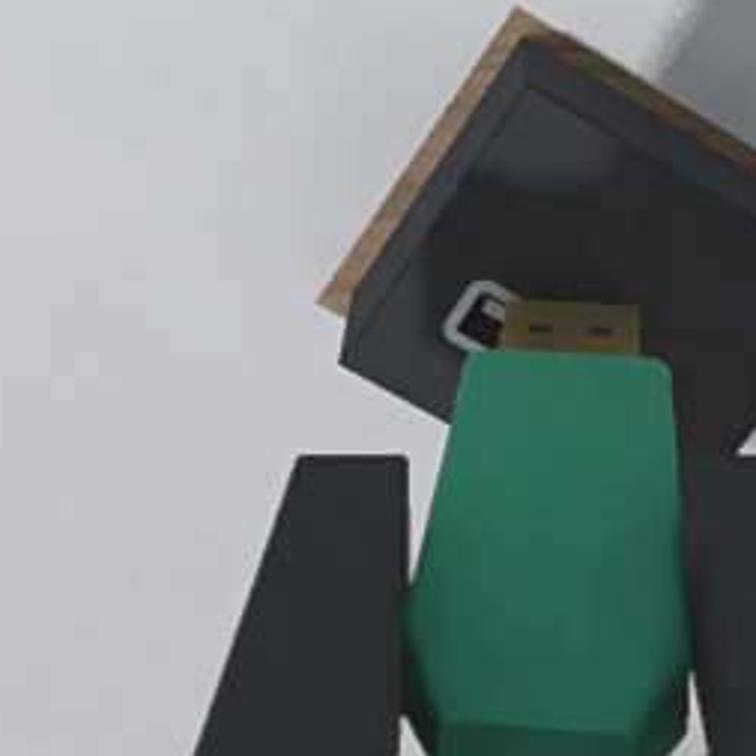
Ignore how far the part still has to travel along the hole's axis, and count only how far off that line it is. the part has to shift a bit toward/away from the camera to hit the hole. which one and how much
away, 2 mm
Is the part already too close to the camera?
Yes
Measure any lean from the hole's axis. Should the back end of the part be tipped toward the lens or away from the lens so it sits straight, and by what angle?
Away from the lens, 5.0°
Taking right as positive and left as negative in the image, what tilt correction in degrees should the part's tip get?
-5.5°
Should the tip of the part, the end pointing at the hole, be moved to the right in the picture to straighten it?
No
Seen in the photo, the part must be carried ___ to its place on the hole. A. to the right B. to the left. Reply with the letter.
B
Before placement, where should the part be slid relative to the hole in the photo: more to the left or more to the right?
It should be slid more to the left.
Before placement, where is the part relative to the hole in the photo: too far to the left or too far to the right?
It's too far to the right.
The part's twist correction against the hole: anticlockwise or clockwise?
The twist correction is clockwise.
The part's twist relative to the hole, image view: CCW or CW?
CCW
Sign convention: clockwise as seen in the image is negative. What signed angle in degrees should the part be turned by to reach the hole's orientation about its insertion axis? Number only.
-31.9
